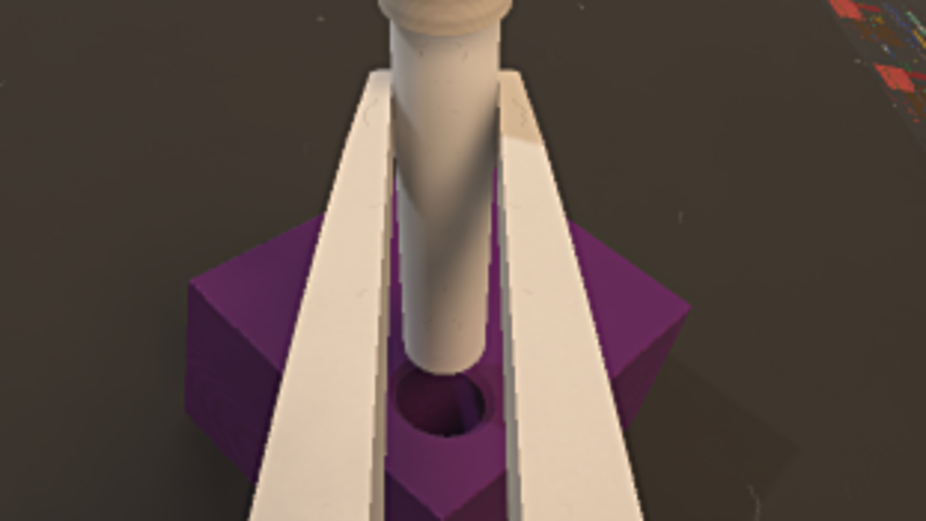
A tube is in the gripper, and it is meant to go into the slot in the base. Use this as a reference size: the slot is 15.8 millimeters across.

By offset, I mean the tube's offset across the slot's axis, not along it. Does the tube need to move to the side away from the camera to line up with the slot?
No
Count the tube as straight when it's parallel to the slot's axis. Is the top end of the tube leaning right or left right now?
Left
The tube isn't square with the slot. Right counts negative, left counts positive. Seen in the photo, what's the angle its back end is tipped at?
9°
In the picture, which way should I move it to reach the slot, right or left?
right
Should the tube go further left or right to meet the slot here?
right
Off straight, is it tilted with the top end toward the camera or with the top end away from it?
Top toward
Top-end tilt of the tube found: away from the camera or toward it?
The top end is tilted 9° toward the camera.
